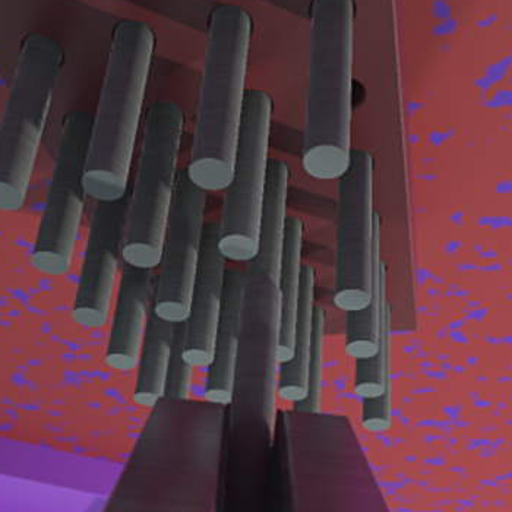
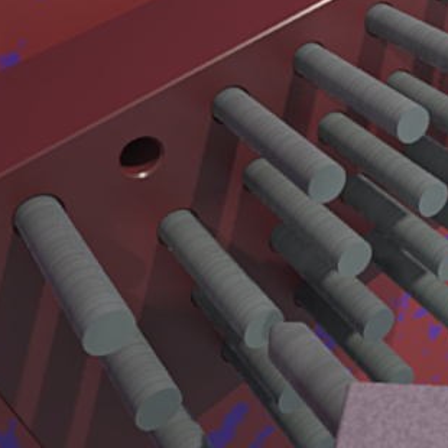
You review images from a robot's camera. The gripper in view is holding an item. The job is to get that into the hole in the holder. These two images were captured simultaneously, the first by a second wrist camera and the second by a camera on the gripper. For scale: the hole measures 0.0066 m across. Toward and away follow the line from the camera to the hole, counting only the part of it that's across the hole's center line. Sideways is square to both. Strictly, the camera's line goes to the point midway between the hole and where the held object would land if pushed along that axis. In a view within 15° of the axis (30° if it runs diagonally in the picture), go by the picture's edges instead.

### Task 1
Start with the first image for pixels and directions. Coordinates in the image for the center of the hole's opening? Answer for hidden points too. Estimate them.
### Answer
(345, 95)
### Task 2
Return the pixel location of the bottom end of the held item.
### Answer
(263, 274)
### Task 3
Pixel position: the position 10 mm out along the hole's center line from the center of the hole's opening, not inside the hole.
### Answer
(343, 136)
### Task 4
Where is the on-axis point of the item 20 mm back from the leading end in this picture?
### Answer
(254, 383)
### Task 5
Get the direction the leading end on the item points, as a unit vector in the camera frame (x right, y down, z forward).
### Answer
[0.07, -0.89, 0.45]
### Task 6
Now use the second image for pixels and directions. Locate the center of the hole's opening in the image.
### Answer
(141, 157)
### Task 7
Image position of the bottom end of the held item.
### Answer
(275, 327)
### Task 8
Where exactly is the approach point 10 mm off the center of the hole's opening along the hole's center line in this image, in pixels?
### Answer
(164, 182)
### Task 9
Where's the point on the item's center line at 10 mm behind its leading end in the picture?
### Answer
(311, 369)
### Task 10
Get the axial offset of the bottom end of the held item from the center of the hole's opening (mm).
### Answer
37.7
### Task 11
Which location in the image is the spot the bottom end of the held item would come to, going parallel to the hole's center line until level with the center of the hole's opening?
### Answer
(171, 208)
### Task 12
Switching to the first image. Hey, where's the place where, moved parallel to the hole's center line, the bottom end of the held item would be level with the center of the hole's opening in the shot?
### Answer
(277, 105)
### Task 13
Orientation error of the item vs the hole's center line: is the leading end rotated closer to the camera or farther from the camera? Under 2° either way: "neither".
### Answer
neither
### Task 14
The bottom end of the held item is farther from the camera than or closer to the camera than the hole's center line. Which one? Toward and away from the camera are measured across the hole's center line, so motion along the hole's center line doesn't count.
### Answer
Farther
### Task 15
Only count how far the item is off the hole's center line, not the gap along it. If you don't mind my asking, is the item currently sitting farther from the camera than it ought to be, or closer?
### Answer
farther
